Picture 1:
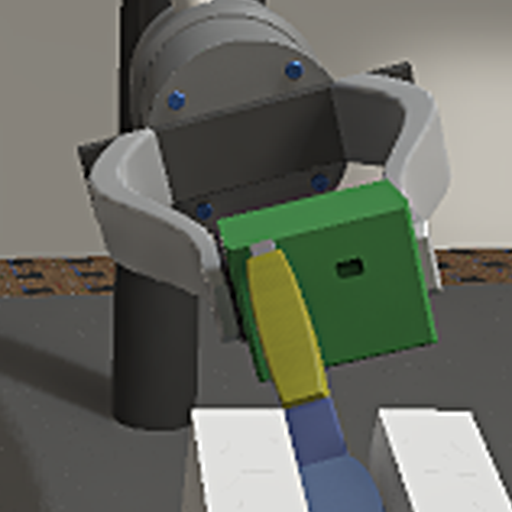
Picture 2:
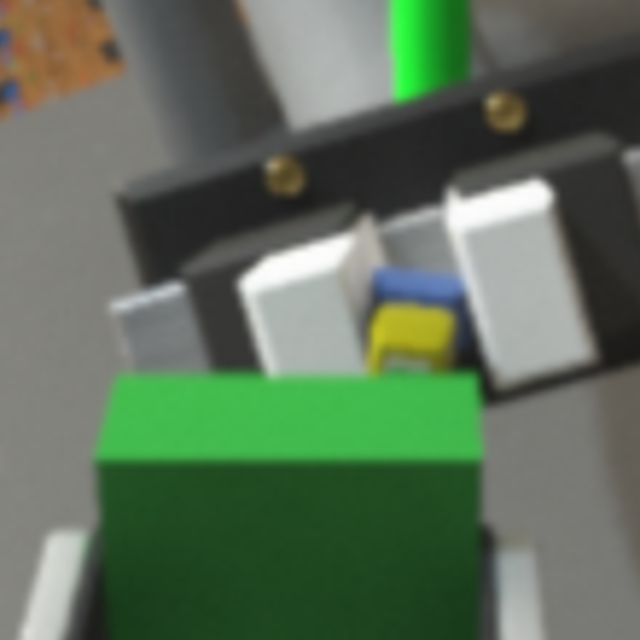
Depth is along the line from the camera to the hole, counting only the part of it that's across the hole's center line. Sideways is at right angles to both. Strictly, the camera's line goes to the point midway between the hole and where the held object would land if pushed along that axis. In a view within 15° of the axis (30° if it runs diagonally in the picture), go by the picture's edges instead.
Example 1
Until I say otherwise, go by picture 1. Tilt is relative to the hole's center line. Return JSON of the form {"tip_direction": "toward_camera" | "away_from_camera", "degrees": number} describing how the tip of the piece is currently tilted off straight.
{"tip_direction": "toward_camera", "degrees": 18}
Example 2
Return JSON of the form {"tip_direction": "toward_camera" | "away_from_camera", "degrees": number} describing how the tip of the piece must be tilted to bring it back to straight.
{"tip_direction": "away_from_camera", "degrees": 18}
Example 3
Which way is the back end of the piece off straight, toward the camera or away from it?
Away from the camera, by 18°.
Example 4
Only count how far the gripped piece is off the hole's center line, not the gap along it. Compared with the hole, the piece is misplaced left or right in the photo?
Left
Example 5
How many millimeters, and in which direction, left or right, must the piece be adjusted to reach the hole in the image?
11 mm, right
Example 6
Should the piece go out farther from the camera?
Yes
